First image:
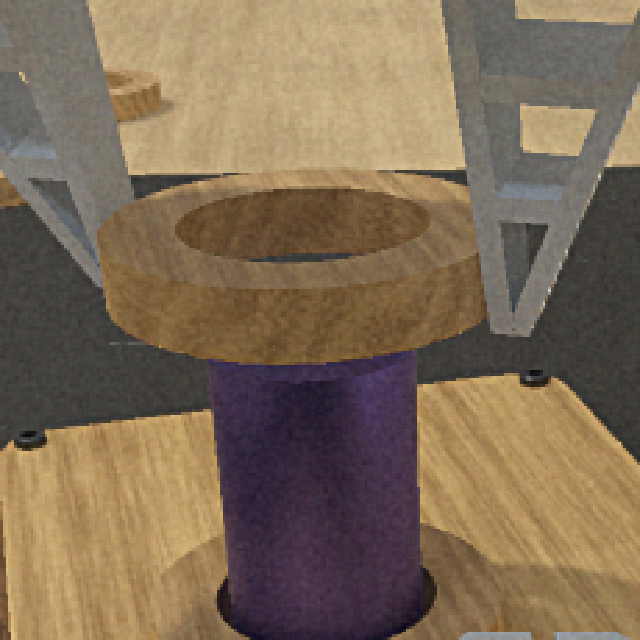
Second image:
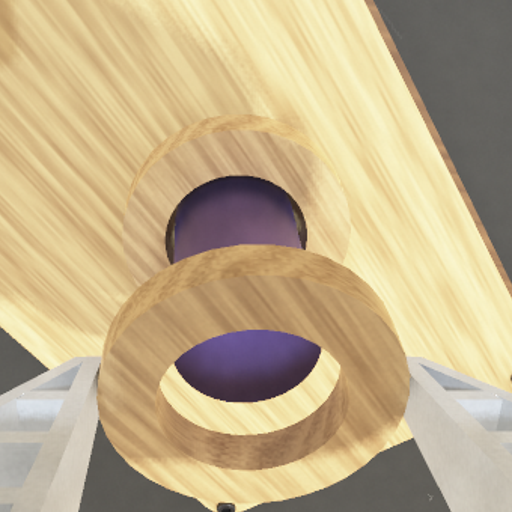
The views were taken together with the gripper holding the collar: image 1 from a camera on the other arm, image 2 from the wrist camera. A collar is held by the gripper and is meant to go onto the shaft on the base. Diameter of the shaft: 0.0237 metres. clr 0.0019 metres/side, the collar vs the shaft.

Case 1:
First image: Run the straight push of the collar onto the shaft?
Yes. It's lined up and straight, so slide it straight on.
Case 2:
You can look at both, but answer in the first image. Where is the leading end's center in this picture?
(307, 291)
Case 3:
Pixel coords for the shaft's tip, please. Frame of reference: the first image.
(311, 341)
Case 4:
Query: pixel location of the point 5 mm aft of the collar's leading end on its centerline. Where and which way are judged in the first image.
(304, 246)
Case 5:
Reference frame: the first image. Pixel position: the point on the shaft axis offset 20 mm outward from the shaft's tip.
(300, 160)
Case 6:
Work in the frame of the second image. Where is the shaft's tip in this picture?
(246, 348)
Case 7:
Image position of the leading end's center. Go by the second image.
(248, 371)
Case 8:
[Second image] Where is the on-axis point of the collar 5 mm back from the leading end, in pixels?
(250, 394)
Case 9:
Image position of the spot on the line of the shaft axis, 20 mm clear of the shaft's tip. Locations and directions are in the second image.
(255, 441)
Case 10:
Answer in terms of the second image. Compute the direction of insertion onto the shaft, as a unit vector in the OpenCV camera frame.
[0.00, -0.66, 0.75]
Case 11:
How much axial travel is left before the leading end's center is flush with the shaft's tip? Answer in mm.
6.0 mm
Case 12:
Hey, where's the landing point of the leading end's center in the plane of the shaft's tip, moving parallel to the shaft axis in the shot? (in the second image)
(246, 346)
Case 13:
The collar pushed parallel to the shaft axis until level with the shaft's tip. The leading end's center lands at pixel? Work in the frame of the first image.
(310, 342)
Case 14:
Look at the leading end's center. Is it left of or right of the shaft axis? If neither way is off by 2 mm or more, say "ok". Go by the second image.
ok
